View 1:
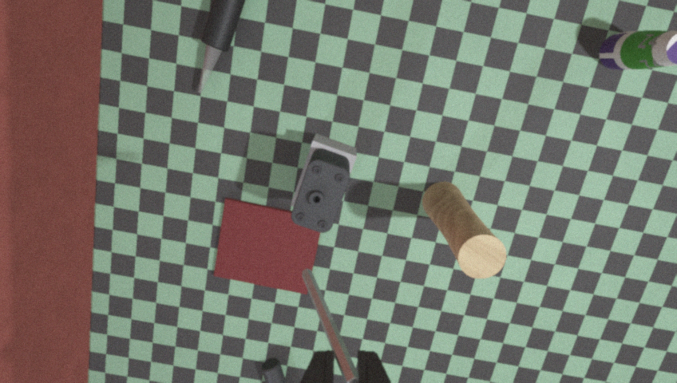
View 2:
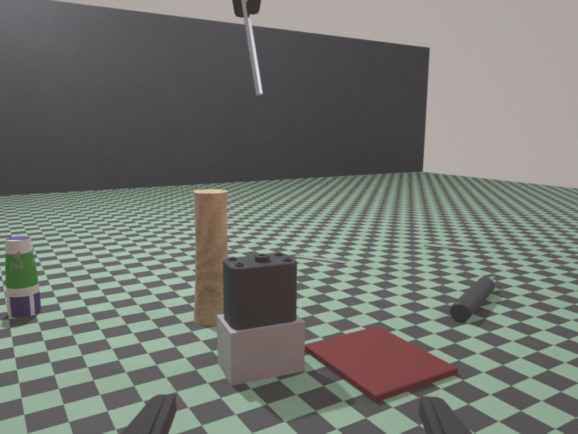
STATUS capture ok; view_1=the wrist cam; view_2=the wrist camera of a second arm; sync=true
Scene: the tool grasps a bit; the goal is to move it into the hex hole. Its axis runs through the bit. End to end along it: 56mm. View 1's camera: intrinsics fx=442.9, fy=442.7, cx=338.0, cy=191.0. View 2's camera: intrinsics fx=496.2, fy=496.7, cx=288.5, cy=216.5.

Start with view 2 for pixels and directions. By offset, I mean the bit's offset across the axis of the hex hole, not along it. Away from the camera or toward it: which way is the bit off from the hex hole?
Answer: away

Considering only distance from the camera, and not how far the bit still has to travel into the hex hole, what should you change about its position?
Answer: Move it closer to the camera
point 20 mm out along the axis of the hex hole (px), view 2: [262, 219]
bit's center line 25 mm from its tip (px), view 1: [323, 312]

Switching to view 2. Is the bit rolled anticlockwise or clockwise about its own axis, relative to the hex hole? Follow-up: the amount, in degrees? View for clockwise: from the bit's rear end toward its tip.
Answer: Can't tell exactly from this view: probably between 2° clockwise and 33° anticlockwise. I'd look again from closer, or from another side.
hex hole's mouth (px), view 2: [262, 255]
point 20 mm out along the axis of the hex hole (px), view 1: [313, 211]

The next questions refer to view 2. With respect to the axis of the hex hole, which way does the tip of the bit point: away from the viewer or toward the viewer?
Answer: toward

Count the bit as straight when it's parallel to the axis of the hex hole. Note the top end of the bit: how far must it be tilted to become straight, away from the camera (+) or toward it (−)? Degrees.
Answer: -14°
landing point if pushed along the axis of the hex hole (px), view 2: [259, 254]
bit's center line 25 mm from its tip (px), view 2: [252, 49]
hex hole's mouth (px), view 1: [316, 199]
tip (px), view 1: [306, 272]

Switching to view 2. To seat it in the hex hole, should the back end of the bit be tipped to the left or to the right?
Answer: right

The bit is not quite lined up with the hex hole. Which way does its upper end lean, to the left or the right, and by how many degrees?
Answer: To the left, 9°
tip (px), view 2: [259, 94]
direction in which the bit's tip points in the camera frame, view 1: [-0.26, -0.29, 0.92]
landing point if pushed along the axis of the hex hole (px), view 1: [320, 199]
